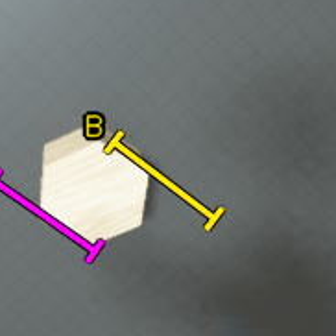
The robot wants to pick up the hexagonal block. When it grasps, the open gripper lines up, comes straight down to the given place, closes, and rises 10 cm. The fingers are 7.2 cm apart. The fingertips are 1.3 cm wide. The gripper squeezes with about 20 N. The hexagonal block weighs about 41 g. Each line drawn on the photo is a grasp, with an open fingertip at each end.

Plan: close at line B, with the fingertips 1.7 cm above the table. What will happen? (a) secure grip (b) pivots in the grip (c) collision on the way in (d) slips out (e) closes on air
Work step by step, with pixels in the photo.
Open fingertips: [114, 142] and [214, 218]
Way in: a finger hits the hexagonal block at [102, 155].
Answer: c
